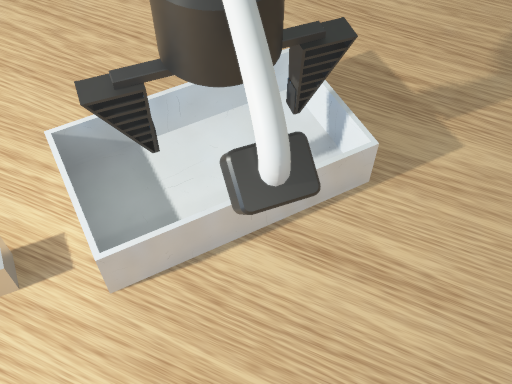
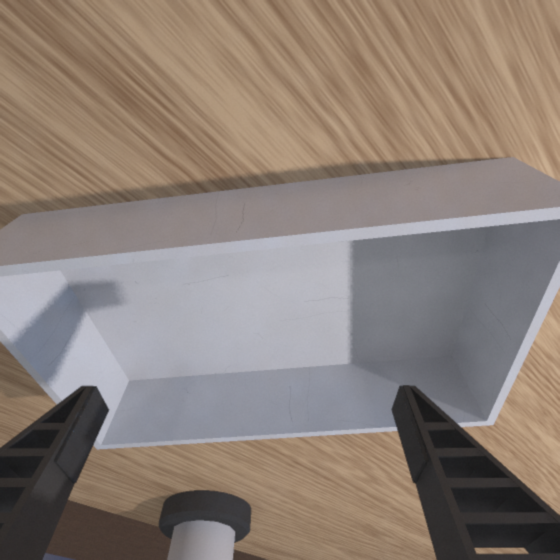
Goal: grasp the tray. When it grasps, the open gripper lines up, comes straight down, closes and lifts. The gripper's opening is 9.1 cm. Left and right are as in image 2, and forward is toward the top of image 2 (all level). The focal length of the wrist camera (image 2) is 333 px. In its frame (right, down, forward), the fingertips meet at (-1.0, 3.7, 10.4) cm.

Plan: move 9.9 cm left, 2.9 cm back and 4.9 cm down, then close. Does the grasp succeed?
Yes.
